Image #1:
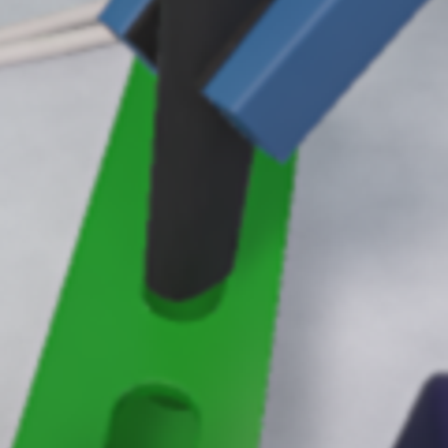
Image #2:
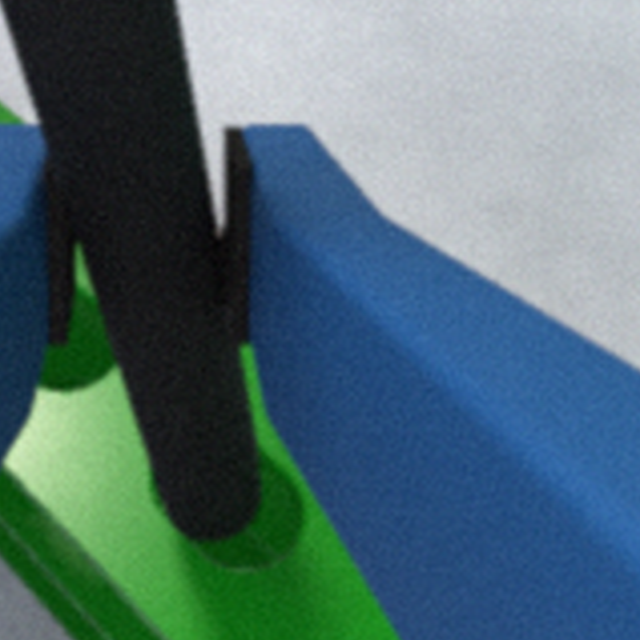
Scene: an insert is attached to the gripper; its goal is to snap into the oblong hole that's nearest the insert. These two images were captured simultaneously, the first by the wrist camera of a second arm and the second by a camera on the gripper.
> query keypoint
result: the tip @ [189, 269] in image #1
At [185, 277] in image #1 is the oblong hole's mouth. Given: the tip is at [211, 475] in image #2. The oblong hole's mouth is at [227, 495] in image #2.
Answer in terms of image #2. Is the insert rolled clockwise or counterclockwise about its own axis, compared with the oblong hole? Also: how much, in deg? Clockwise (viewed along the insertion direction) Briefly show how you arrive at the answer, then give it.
Across its tip, its midline runs from [168, 478] to [255, 472]
Matched to the oblong hole, that would run from [180, 504] to [242, 447]
So it's rolled about 42° clockwise
Answer: clockwise, 42°
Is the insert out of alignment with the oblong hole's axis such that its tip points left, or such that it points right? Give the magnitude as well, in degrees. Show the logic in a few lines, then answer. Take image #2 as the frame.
Tip at [211, 475]
50 mm back along its center line: [147, 217]
If it were straight, that would be at [193, 211]
The difference has a component of 46.7 px left
At about 11.24 px/mm, that's 46.7 / 11.24 = 4.2 mm
Its rear end leans asin(4.2 / 50) = 5° that way, so its tip points right
Answer: right, 5°
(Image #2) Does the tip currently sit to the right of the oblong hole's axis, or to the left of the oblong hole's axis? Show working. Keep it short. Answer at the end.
Tip at [211, 475], oblong hole at [227, 495]
Gap along the axis ≈ 3.9 mm
Pushed straight in, it lands at [212, 490]
Its miss has a component of 14.2 px left
Scale that way ≈ 8.29 px/mm
Offset = 14.2 / 8.29 = 1.7 mm
Answer: left
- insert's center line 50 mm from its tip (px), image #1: [216, 45]
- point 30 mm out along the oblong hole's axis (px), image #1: [188, 151]
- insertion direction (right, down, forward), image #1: [-0.01, 0.66, 0.75]
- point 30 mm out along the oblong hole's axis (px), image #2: [220, 361]
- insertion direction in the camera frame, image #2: [0.07, 0.65, 0.76]
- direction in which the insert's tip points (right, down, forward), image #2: [0.15, 0.64, 0.75]
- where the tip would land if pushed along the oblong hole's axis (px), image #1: [188, 284]
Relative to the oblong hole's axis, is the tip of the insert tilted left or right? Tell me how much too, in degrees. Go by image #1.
left, 3°
